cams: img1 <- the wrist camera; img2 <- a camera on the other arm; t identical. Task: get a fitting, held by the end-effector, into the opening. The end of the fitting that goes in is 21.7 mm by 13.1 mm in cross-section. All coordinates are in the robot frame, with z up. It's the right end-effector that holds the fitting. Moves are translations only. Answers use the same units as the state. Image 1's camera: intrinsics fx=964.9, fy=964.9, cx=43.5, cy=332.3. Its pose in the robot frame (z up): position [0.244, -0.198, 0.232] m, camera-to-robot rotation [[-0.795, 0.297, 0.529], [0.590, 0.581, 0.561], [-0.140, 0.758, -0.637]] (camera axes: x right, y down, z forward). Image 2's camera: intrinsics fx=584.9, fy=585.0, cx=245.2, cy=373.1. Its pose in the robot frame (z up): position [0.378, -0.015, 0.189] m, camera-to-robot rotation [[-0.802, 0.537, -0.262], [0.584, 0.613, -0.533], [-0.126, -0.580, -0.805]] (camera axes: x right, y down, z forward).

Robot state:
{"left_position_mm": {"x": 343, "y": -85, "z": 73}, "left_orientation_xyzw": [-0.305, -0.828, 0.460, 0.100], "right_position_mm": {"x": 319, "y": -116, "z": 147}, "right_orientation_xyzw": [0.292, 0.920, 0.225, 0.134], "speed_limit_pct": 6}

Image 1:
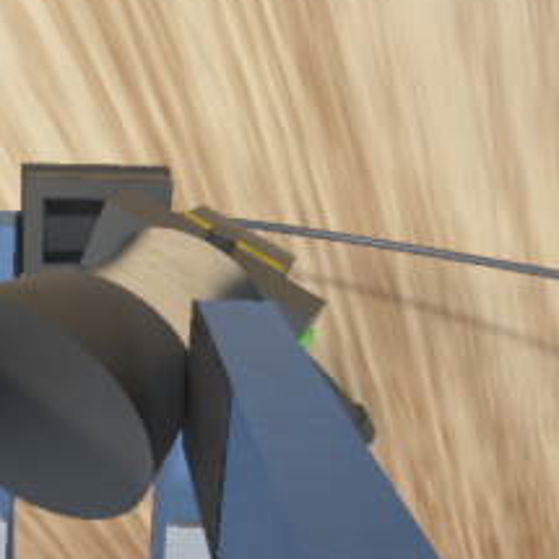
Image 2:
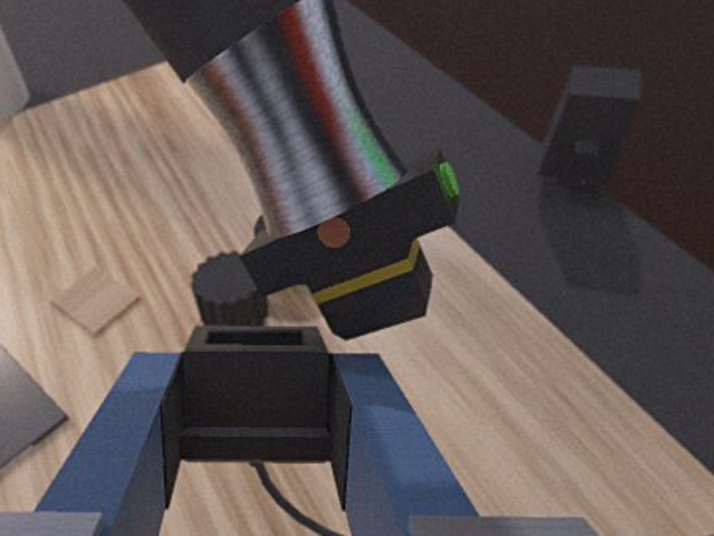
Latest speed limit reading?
6%

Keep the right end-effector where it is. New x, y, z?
{"x": 319, "y": -116, "z": 147}
